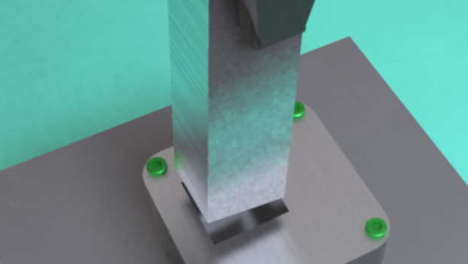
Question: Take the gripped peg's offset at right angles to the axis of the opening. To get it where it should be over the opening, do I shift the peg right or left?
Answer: right
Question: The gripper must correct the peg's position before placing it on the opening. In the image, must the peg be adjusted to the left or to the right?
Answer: To the right
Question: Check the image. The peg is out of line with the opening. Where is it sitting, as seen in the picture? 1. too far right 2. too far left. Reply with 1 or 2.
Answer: 2
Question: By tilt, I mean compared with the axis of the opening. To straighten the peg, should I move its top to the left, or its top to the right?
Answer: Top to the left
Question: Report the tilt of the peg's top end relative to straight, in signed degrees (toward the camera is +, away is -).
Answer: -9°
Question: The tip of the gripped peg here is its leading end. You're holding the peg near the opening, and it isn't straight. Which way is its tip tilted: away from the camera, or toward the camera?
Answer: toward
